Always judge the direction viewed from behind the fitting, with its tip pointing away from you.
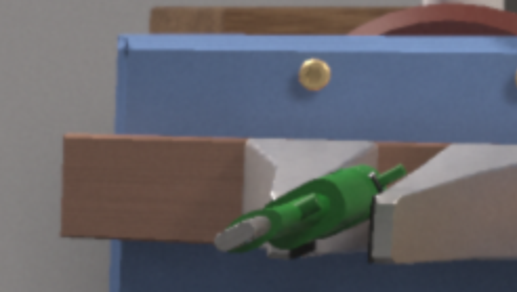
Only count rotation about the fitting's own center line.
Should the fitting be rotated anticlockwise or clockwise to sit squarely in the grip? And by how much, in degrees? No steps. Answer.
30 degrees anticlockwise
